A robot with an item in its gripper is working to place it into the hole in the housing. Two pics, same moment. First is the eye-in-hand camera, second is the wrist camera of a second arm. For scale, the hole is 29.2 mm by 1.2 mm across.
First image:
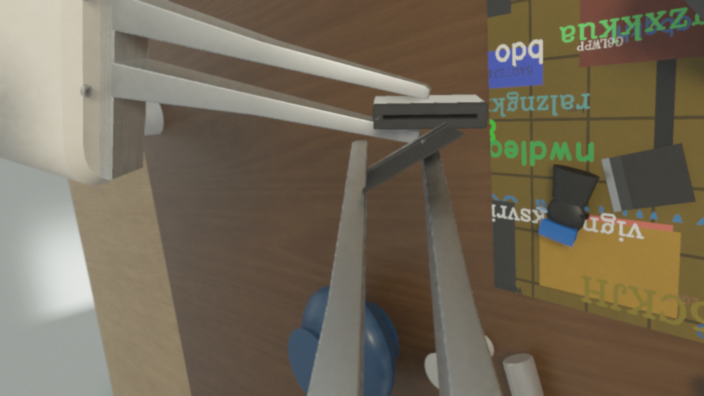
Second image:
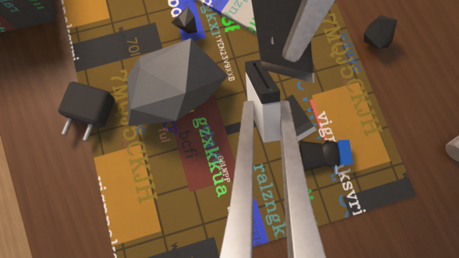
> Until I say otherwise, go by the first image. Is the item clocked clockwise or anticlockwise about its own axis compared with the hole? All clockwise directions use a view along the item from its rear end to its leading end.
anticlockwise

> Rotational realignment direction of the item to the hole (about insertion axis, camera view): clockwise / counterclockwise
clockwise

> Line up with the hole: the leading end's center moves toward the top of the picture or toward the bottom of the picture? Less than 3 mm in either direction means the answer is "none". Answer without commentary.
up

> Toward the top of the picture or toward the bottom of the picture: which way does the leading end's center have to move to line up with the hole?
up

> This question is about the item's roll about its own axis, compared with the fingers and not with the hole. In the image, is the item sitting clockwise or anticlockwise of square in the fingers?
anticlockwise

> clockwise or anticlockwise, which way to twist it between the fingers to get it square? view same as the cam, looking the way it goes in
clockwise

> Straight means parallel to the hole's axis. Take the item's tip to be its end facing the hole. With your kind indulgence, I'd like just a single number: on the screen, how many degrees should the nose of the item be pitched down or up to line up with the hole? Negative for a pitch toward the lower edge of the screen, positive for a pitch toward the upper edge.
+6.0°

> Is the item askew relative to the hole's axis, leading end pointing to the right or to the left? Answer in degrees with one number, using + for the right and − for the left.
-1.0
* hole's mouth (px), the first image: (429, 117)
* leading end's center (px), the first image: (405, 146)
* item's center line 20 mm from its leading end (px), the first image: (408, 154)
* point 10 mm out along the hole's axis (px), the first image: (432, 122)
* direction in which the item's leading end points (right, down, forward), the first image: [0.05, -0.21, 0.98]
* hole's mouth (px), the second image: (260, 74)
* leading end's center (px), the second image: (286, 75)
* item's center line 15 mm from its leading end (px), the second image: (282, 40)
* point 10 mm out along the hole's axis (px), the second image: (259, 51)
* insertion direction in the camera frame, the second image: [0.09, 0.84, 0.53]
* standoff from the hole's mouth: 1.2 mm
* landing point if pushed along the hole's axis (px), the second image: (286, 78)
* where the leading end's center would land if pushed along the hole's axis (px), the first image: (405, 145)

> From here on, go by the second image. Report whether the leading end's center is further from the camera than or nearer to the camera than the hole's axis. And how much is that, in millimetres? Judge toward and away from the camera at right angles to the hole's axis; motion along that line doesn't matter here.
nearer, 5.2 mm

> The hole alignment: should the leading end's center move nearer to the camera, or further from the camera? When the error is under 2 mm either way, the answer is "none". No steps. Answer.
further
